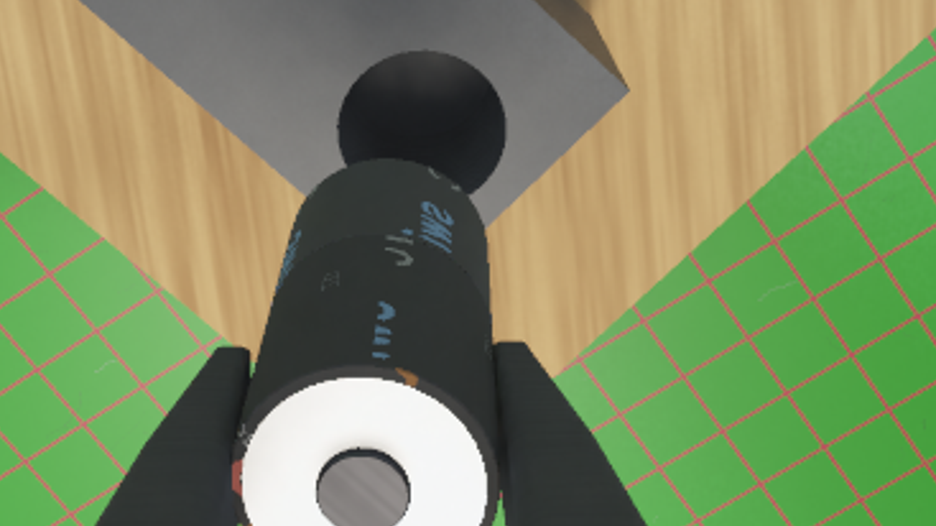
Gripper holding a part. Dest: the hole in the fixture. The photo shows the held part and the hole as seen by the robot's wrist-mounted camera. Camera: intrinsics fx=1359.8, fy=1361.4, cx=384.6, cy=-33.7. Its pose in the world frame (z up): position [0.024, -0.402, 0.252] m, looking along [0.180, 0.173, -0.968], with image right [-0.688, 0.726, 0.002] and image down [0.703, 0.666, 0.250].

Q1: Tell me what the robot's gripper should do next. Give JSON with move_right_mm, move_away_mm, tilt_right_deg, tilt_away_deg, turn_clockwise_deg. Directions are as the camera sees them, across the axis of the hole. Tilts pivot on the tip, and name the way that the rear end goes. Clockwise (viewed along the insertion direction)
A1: {"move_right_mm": 5.5, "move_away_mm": -1.7, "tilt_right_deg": 3, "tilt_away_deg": 0, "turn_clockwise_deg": 0}

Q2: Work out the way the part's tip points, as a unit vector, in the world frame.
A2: [-0.04, 0.04, -1.00]

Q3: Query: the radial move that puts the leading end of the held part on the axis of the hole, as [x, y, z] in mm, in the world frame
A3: [-5.1, 2.6, 0.0]

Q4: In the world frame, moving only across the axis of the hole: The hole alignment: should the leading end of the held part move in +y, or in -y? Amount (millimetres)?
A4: 3 mm +y

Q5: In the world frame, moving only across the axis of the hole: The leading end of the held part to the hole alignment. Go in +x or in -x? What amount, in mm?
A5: 5 mm -x

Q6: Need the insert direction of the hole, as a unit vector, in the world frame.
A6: [0.00, 0.00, -1.00]

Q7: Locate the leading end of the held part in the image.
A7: (388, 250)

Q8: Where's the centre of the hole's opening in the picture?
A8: (421, 131)

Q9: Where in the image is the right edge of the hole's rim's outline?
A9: (506, 127)

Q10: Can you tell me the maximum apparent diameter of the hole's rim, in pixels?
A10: 169

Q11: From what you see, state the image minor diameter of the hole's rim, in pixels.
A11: 158

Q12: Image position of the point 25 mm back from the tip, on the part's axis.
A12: (378, 350)

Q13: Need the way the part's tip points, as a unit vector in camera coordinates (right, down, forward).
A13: [0.05, -0.25, 0.97]

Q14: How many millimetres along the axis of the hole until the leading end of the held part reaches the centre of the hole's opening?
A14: 38 mm

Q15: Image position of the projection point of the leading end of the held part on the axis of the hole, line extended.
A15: (430, 236)

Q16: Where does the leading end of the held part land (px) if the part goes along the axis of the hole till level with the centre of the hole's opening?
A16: (387, 142)
